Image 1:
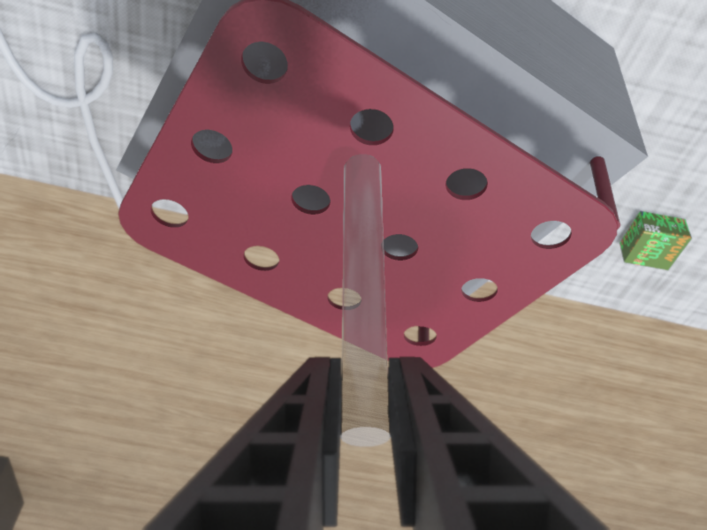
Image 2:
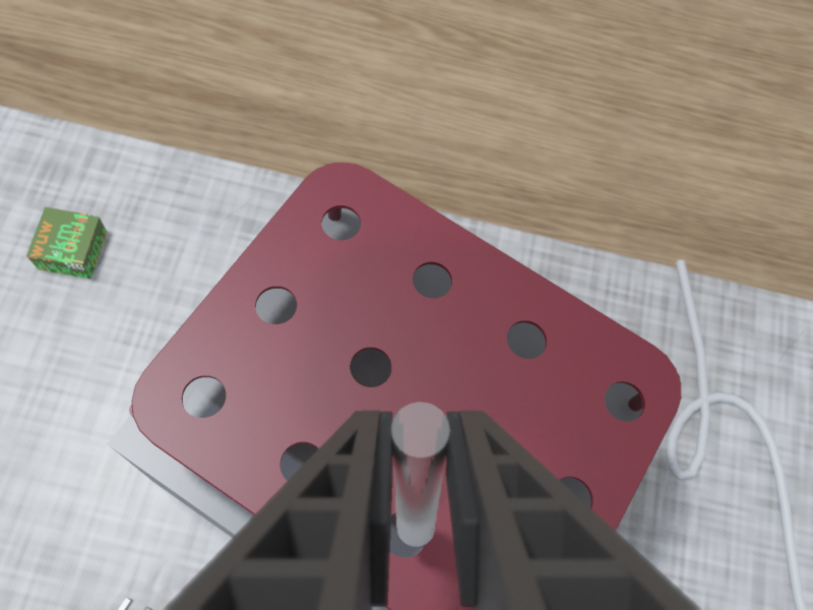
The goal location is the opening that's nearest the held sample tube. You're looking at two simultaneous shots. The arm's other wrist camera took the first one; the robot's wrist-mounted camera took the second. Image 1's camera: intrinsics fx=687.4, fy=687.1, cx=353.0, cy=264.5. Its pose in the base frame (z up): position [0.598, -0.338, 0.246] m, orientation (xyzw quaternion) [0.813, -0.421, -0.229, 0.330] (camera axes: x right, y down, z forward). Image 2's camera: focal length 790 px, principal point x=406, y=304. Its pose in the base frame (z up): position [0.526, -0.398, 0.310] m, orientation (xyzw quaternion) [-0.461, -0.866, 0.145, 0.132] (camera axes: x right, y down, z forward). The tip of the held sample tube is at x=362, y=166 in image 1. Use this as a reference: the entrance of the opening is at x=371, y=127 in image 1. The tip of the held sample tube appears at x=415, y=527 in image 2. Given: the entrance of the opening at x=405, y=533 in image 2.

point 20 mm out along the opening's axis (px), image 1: x=365, y=172
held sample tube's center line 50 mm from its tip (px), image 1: x=364, y=325
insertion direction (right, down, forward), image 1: [0.09, -0.73, 0.68]
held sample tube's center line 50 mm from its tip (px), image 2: x=418, y=472
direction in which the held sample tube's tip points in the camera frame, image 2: [0.00, 0.47, 0.88]
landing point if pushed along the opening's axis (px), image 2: x=409, y=534
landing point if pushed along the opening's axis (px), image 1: x=367, y=126
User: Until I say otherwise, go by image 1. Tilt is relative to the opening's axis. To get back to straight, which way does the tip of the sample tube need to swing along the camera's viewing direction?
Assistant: Away from the camera
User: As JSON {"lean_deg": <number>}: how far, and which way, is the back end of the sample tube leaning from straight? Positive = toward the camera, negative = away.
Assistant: {"lean_deg": -5}
